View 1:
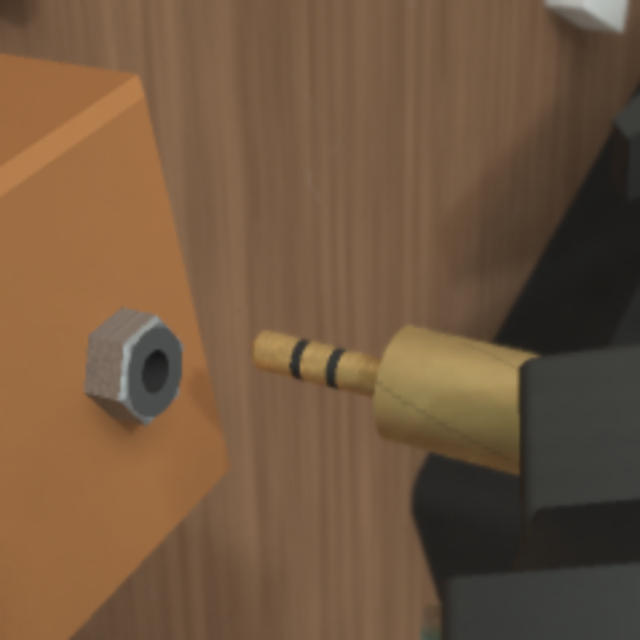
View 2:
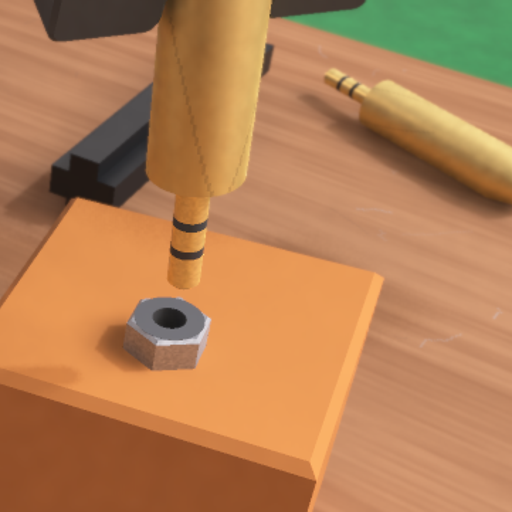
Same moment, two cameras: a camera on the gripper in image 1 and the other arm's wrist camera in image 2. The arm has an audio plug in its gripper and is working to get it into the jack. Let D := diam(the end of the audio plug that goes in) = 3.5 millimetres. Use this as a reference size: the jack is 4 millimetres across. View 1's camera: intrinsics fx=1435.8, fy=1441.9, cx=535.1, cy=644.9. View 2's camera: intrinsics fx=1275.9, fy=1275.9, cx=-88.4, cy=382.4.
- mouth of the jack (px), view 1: [155, 371]
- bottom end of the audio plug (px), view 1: [258, 348]
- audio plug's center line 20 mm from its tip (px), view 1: [463, 399]
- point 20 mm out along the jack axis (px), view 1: [351, 416]
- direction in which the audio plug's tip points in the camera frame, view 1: [-0.93, -0.27, 0.27]
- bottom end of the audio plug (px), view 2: [182, 282]
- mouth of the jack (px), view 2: [169, 318]
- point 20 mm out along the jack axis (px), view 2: [195, 167]
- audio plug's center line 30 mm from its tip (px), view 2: [212, 21]
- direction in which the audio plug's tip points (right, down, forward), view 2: [0.05, 0.76, 0.65]
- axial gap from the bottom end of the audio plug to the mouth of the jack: 8.4 mm
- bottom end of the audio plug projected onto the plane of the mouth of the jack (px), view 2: [172, 343]
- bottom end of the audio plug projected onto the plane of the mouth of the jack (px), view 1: [178, 331]
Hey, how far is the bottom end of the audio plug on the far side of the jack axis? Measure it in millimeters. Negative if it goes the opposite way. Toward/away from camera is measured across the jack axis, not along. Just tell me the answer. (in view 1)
2.4
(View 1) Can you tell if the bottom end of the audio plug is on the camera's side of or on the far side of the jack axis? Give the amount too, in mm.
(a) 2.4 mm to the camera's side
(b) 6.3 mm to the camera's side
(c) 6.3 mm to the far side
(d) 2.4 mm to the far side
d
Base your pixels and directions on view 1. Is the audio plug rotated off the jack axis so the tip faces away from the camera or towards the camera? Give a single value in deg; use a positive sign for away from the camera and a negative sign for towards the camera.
-3
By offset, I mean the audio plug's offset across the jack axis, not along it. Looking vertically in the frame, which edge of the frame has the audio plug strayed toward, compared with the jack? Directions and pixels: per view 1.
The top edge
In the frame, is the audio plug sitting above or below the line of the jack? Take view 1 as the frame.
Above
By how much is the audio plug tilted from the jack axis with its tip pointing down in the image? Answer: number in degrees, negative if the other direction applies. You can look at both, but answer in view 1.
-1
